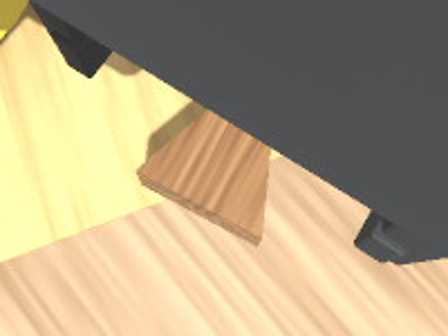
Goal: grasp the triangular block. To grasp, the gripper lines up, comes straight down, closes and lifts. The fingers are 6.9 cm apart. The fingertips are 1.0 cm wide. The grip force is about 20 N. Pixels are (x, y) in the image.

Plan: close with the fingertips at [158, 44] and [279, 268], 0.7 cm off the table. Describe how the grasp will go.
It's held firmly, and lifts cleanly.
